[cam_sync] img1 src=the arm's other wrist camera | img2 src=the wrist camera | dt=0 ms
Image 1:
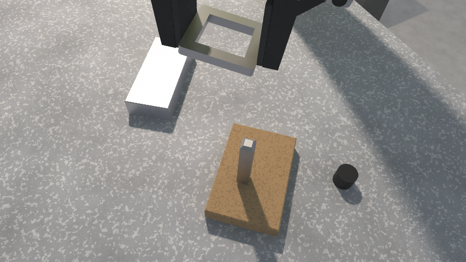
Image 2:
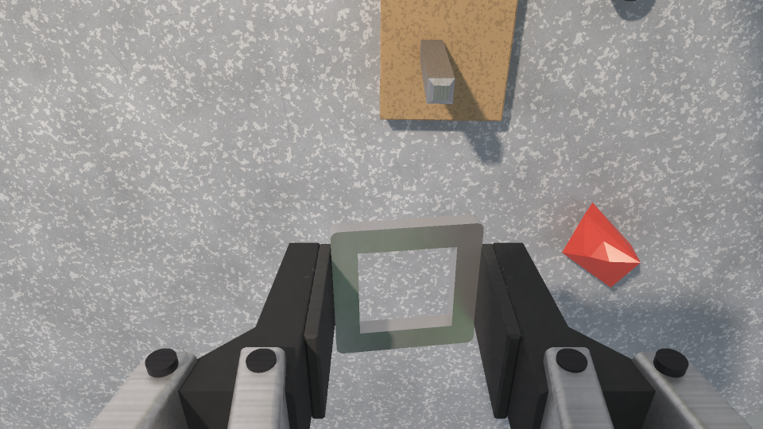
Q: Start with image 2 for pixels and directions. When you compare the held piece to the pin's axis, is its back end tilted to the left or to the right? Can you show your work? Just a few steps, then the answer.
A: Leading end at [404, 280]
10 mm back along its center line: [411, 308]
If it were straight, that would be at [405, 311]
The difference has a component of 7.1 px to the right
At about 4.83 px/mm, that's 7.1 / 4.83 = 1.5 mm
Its back end leans asin(1.5 / 10) = 9° that way, so its leading end points to the left
Answer: Right

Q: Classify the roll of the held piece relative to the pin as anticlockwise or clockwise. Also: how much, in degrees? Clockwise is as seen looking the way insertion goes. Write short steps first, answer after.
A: Across its leading end, its midline runs from [332, 286] to [473, 275]
Matched to the pin, that would run from [332, 285] to [473, 276]
So it's rolled about 1° anticlockwise
Answer: 1° anticlockwise

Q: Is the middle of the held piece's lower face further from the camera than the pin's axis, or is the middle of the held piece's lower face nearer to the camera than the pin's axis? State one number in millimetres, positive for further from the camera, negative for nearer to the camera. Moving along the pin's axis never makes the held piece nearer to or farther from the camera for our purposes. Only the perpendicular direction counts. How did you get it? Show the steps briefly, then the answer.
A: Image 2: leading end at [404, 280], pin at [441, 93]
Image 1: leading end at [224, 42], pin at [248, 143]
Let g be the gap along the axis, d the offset away from image 2's camera, and s the offset to the right in image 2
s ≈ -16.5 mm
In image 2 it looks 37.6 mm out along the axis: 0.35 g + 0.93 d + 0.11 s = 37.6
In image 1 it looks 41.4 mm out along the axis: 0.53 g - 0.85 d + 0.04 s = 41.4
Solving: g = 91.9 mm, d = 7.8 mm
Answer: 7.8

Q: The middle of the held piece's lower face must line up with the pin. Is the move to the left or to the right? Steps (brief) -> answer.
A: Leading end at [404, 280], pin at [441, 93]
Gap along the axis ≈ 92.1 mm
Pushed straight on, it lands at [398, 120]
Its miss has a component of 45.8 px to the left
Scale that way ≈ 2.77 px/mm
Offset = 45.8 / 2.77 = 16.5 mm
Answer: Right

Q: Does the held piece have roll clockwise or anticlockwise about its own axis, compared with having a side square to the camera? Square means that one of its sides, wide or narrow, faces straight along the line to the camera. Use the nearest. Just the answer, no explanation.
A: Clockwise

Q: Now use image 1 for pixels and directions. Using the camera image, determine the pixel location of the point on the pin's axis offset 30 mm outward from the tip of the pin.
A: [252, 116]

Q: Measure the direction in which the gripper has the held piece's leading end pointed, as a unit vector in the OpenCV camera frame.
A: [-0.19, 0.58, 0.79]

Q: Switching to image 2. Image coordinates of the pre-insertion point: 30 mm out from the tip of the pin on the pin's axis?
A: [448, 126]

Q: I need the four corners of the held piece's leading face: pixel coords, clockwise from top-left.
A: [329, 222], [478, 213], [468, 330], [336, 341]

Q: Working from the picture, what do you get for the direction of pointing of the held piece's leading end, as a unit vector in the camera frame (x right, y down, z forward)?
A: [-0.12, -0.46, 0.88]

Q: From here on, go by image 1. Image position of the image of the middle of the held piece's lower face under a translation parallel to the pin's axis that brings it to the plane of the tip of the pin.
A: [222, 150]
